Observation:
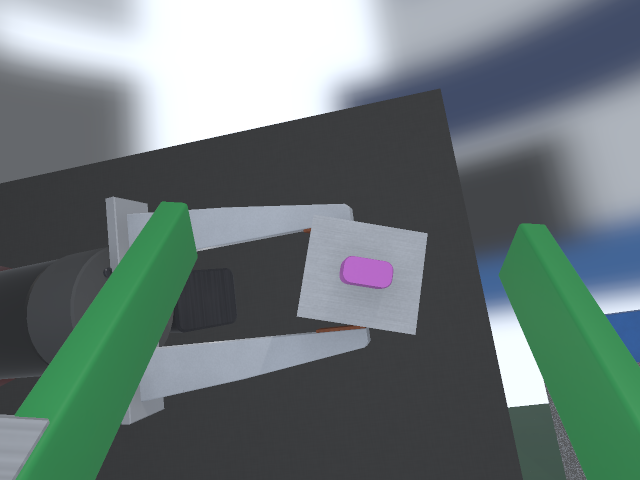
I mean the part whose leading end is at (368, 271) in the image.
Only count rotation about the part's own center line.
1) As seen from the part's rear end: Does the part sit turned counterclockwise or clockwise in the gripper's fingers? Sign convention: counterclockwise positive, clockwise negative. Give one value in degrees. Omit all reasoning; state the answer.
16
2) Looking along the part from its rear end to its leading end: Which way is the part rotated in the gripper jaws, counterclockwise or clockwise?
Counterclockwise
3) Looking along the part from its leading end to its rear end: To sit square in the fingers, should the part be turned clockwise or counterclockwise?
Counterclockwise
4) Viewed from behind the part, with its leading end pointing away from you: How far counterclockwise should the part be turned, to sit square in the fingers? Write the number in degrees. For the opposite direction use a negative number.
-16
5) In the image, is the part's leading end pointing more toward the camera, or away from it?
Toward
